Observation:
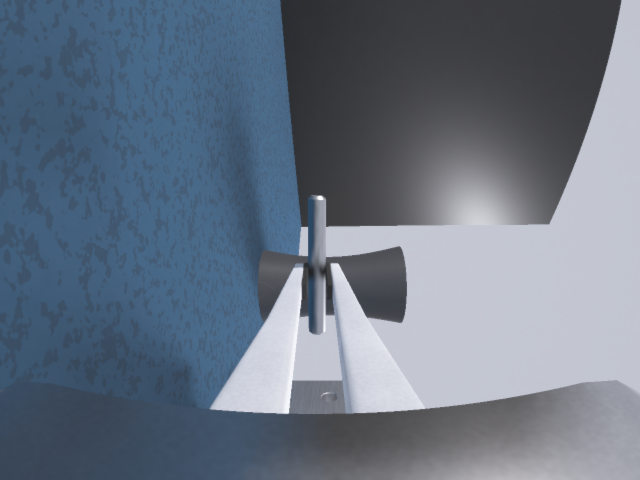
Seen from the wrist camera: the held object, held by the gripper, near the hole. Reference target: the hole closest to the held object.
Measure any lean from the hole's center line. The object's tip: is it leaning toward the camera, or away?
away

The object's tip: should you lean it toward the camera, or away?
toward

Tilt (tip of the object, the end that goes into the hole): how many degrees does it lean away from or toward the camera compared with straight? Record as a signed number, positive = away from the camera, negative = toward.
3°

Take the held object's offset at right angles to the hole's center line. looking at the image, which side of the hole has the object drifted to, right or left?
left

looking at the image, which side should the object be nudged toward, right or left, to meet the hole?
right
